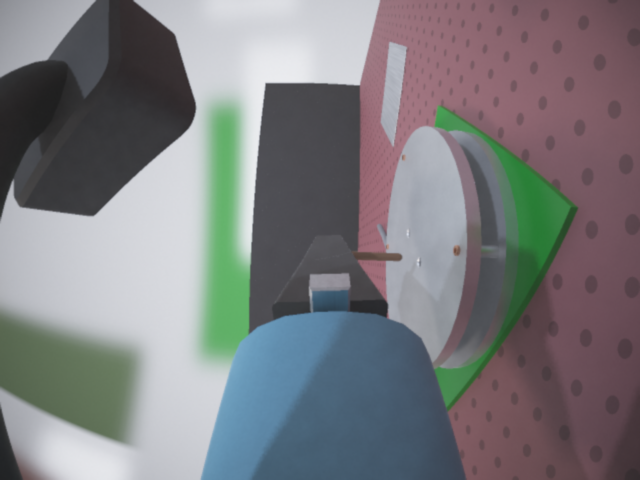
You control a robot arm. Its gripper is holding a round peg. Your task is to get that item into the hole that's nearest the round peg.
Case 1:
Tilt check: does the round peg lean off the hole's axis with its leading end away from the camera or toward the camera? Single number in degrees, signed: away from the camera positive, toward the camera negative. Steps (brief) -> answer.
If it were straight, the round peg would be seen about 74° from end-on
It's seen about 74° from end-on
Its back end leans 74 - 74 = 0°
Answer: 0

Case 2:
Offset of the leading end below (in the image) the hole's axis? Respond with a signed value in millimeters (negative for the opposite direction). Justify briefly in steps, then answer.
Leading end at (402, 257), hole at (419, 262)
Gap along the axis ≈ 9.1 mm
Pushed straight in, it lands at (418, 257)
Its miss has a component of 4.6 px up in the image
Scale that way ≈ 1.84 px/mm
Offset = 4.6 / 1.84 = 2.5 mm
Answer: -2.5

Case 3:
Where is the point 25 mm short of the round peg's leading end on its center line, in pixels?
(356, 255)

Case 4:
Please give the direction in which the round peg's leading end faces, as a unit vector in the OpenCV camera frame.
[1.00, 0.04, 0.01]

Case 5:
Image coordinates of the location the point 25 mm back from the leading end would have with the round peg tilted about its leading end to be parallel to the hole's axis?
(356, 255)
